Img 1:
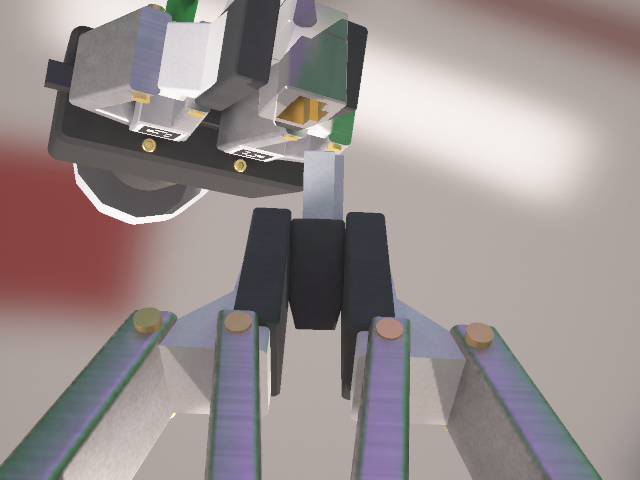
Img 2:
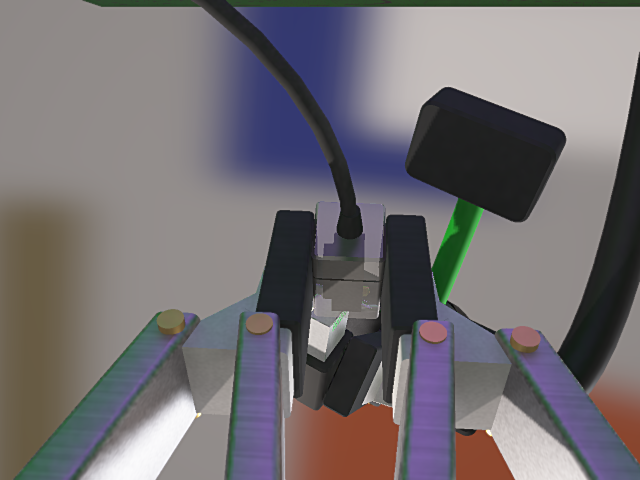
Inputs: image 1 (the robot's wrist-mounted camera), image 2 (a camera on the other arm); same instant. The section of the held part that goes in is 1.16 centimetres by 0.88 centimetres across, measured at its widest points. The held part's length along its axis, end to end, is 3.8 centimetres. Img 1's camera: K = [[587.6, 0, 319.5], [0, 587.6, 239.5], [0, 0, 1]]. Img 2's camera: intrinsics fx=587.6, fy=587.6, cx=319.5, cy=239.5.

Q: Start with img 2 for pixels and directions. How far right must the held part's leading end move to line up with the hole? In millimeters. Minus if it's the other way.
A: 4
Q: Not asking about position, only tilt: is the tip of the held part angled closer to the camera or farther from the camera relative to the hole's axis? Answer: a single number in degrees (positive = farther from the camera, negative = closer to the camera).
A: 10
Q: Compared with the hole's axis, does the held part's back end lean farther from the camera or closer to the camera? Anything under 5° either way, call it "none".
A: Closer
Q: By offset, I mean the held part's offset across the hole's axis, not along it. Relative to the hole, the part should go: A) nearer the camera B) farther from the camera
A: A
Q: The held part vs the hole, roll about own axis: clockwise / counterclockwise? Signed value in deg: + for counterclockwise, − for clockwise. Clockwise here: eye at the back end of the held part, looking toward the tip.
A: 27
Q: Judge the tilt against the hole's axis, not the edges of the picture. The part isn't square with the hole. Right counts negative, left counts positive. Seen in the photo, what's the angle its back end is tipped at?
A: 6°
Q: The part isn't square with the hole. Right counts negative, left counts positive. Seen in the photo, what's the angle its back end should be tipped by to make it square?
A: -6°
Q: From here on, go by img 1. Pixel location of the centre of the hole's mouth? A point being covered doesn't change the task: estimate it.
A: [301, 110]
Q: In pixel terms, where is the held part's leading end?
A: [319, 155]
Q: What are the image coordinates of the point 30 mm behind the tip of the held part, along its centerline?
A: [315, 289]
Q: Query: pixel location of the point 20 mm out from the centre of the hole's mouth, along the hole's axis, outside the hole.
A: [297, 193]
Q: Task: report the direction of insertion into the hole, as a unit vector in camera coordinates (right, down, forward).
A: [0.03, -0.96, 0.27]
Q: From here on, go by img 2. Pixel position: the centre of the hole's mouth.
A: [347, 290]
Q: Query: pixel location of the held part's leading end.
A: [330, 307]
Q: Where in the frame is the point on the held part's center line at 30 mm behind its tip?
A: [318, 374]
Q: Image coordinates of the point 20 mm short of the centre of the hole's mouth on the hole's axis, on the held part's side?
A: [345, 330]
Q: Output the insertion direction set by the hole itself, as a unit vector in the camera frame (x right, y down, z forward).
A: [-0.01, -0.61, -0.79]
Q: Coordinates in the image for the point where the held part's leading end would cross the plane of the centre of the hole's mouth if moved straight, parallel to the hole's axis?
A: [330, 284]
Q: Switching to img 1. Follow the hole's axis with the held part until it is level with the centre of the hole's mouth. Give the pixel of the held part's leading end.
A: [320, 113]
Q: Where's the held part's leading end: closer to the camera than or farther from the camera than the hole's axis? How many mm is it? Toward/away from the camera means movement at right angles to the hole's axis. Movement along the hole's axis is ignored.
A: Farther, 1 mm
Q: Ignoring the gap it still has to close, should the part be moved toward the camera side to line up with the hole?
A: Yes
